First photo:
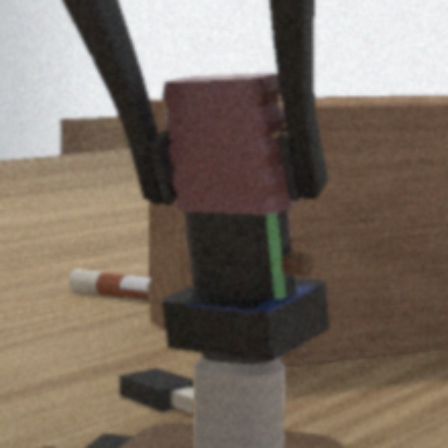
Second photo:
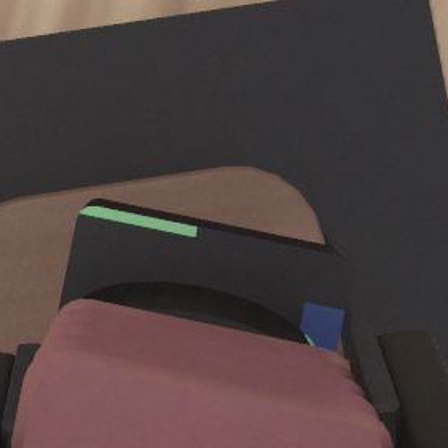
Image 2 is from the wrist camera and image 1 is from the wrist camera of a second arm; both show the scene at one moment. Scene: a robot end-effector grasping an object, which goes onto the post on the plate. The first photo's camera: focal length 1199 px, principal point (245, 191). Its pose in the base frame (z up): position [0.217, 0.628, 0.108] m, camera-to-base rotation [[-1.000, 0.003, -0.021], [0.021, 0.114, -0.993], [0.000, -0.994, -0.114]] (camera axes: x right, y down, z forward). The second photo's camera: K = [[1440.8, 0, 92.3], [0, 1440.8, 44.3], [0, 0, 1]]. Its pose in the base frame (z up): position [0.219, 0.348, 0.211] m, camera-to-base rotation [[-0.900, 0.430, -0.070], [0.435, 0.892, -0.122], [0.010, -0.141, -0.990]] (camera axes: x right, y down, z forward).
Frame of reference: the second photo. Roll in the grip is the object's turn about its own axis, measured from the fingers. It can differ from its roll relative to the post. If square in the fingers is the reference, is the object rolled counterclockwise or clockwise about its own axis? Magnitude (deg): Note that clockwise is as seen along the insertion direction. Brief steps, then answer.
Across its leading end, its midline runs from (65, 299) to (321, 354)
Square in the fingers, that would run from (63, 333) to (324, 319)
So it's rolled about 15° clockwise
=> clockwise, 15°
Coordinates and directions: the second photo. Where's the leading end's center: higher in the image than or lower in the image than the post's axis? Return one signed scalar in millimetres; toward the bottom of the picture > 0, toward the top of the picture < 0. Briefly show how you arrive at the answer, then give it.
Leading end at (192, 326), post at (183, 355)
Gap along the axis ≈ 3.7 mm
Pushed straight on, it lands at (190, 325)
Its miss has a component of 30.6 px toward the top of the picture
Scale that way ≈ 8.73 px/mm
Offset = 30.6 / 8.73 = 3.5 mm
=> -3.5
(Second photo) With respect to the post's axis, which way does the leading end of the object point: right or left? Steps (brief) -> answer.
Leading end at (192, 326)
50 mm back along its center line: (199, 430)
If it were straight, that would be at (242, 360)
The difference has a component of 43.2 px left
At about 12.52 px/mm, that's 43.2 / 12.52 = 3.5 mm
Its rear end leans asin(3.5 / 50) = 4° that way, so its leading end points right
=> right
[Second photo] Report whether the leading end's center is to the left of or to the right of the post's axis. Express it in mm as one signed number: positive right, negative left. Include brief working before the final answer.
Leading end at (192, 326), post at (183, 355)
Gap along the axis ≈ 3.7 mm
Pushed straight on, it lands at (190, 325)
Its miss has a component of 7.1 px right
Scale that way ≈ 8.57 px/mm
Offset = 7.1 / 8.57 = 0.8 mm
=> +0.8
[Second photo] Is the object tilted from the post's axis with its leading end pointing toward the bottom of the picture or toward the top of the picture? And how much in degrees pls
up, 6°
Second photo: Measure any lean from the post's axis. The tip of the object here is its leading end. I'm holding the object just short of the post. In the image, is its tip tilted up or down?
Up
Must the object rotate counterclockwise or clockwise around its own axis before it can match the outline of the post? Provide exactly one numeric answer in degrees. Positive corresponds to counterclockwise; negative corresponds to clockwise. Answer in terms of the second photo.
+20
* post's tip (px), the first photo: (239, 357)
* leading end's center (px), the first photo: (248, 338)
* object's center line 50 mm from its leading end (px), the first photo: (224, 120)
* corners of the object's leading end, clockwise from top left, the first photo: (164, 348), (228, 316), (333, 327), (272, 362)
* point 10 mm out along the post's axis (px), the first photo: (238, 313)
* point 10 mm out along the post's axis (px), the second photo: (190, 362)
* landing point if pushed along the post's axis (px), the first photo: (248, 353)
